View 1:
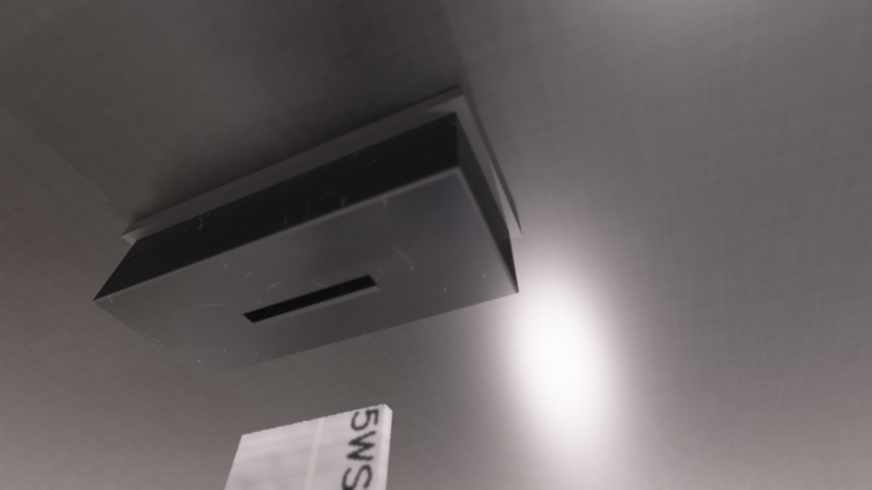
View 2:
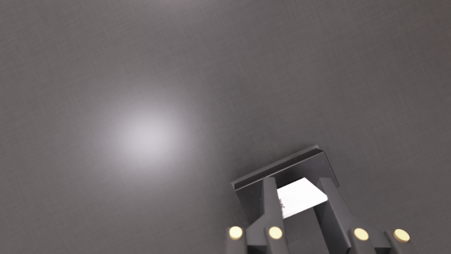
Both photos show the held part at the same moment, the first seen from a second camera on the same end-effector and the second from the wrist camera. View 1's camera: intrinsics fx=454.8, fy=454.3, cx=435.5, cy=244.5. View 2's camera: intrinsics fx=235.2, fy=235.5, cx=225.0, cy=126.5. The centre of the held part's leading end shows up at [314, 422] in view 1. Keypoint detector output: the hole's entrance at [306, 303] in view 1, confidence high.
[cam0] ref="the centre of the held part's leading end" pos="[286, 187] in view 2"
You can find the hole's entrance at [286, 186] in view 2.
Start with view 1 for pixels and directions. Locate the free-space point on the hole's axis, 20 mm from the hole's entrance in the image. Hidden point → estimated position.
[273, 420]
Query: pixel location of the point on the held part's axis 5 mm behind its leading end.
[306, 458]
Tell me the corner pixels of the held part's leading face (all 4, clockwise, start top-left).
[242, 433], [385, 402], [392, 409], [251, 439]
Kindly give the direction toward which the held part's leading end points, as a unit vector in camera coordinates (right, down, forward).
[0.01, -0.68, 0.73]
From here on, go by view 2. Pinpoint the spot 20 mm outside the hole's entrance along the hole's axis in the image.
[294, 197]
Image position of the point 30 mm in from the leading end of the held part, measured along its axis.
[301, 206]
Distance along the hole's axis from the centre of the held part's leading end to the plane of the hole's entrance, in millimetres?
18 mm
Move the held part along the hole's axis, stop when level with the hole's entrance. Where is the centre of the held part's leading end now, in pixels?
[280, 179]
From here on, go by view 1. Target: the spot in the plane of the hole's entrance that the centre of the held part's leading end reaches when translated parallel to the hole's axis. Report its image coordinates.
[335, 322]
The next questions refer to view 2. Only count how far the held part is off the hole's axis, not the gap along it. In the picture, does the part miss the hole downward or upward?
It misses upward in the picture.
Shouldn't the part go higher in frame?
No
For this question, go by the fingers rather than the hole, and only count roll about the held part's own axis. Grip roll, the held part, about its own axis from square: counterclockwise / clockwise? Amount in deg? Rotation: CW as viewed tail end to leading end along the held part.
counterclockwise, 25°
